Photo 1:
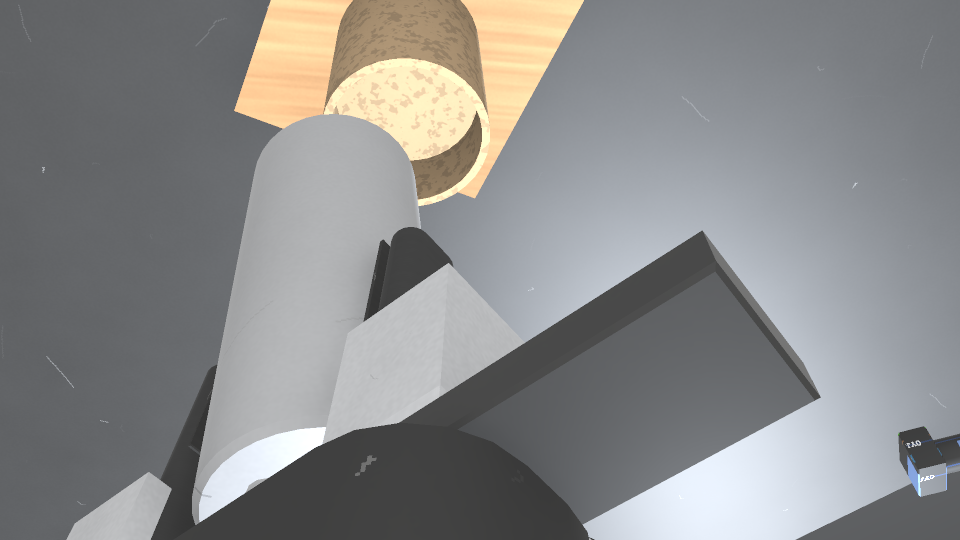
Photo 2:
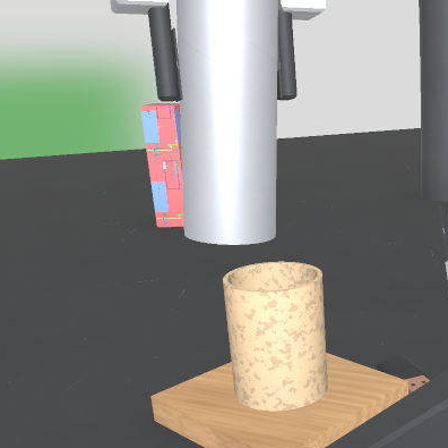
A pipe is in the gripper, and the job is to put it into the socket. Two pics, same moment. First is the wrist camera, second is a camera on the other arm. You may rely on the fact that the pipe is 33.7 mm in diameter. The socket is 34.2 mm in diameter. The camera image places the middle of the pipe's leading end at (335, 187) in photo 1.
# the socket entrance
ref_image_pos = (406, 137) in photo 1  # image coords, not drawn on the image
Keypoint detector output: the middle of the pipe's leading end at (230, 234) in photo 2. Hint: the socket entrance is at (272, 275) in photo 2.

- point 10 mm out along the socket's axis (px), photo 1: (405, 160)
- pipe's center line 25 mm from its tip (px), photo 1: (333, 253)
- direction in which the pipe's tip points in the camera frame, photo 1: [-0.12, -0.57, 0.81]
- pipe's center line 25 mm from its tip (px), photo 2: (229, 166)
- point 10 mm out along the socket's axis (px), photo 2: (270, 250)
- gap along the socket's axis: 16.3 mm
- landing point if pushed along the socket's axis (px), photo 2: (234, 275)
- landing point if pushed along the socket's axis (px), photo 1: (341, 148)

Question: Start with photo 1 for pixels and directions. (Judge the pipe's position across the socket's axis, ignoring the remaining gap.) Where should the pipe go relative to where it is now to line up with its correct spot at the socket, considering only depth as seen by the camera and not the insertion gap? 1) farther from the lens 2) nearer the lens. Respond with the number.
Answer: 2

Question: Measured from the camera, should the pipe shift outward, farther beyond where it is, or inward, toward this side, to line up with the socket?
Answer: Inward

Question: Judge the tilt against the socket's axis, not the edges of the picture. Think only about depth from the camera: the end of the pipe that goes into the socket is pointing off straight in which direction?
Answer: Away from the camera

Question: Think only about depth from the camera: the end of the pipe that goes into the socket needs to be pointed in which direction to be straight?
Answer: Toward the camera

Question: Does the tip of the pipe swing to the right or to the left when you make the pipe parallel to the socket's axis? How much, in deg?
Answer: right, 3°

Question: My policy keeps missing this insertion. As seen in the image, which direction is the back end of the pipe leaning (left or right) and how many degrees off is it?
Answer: Right, 3 degrees

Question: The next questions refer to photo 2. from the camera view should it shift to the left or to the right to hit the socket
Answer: to the right

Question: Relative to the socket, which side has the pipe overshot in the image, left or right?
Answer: Left
